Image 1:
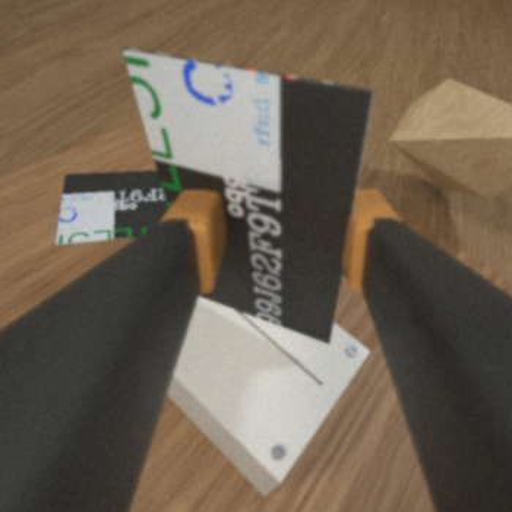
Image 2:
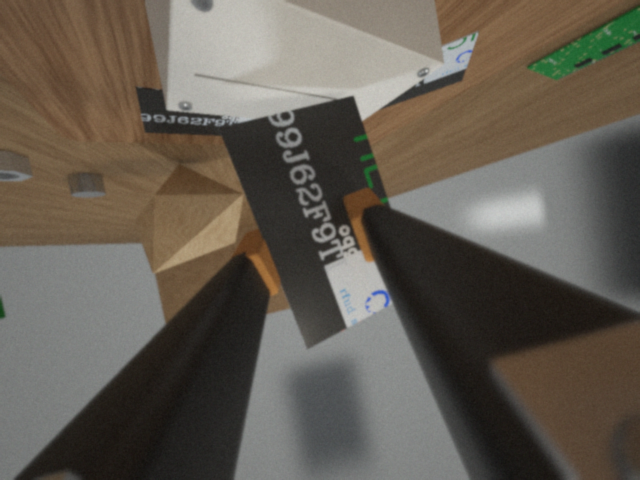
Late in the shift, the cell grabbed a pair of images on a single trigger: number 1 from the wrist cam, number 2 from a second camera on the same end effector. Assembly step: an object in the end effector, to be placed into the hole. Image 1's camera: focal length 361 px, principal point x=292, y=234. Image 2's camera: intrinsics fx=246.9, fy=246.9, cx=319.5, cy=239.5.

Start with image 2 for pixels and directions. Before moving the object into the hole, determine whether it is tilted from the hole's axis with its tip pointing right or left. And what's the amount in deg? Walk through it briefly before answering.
Tip at x=291, y=110
50 mm back along its center line: x=336, y=236
If it were straight, that would be at x=315, y=242
The difference has a component of 22.5 px right
At about 2.58 px/mm, that's 22.5 / 2.58 = 8.7 mm
Its tail end leans asin(8.7 / 50) = 10° that way, so its tip points left
Answer: left, 10°
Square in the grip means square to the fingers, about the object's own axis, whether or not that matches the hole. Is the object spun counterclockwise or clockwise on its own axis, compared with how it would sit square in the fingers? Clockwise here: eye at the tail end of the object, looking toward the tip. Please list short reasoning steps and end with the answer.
Across its tip, its midline runs from x=222, y=126 to x=350, y=96
Square in the fingers, that would run from x=229, y=136 to x=357, y=81
So it's rolled about 23° clockwise
Answer: clockwise
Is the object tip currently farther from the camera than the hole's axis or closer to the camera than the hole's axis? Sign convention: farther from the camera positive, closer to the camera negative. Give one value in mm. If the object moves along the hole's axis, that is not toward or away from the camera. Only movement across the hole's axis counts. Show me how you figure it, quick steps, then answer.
Image 2: tip at x=291, y=110, hole at x=277, y=88
Image 1: tip at x=257, y=317, hole at x=264, y=334
Let g be the gap along the axis, d the offset away from image 2's camera, and s the offset to the right in image 2
s ≈ 3.6 mm
In image 2 it looks 7.3 mm out along the axis: 0.87 g + 0.5 d - 0.01 s = 7.3
In image 1 it looks 4.9 mm out along the axis: 0.44 g + 0.9 d - 0.06 s = 4.9
Solving: g = 7.2 mm, d = 2.2 mm
Answer: 2.2
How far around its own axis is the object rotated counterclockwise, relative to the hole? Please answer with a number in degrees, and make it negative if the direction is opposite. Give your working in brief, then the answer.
Across its tip, its midline runs from x=222, y=126 to x=350, y=96
Matched to the hole, that would run from x=223, y=116 to x=341, y=105
So it's rolled about 16° counterclockwise
Answer: 16
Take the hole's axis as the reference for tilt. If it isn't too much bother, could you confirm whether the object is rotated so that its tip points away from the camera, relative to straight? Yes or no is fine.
No
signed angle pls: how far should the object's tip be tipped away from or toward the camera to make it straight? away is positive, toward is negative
+4°
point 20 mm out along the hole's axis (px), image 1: x=271, y=307
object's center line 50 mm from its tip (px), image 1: x=248, y=210
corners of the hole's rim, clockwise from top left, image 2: x=198, y=73, x=335, y=98, x=333, y=99, x=197, y=76
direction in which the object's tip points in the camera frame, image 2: [-0.35, -0.93, -0.12]
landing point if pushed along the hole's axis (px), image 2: x=287, y=90
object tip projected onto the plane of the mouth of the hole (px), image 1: x=255, y=326
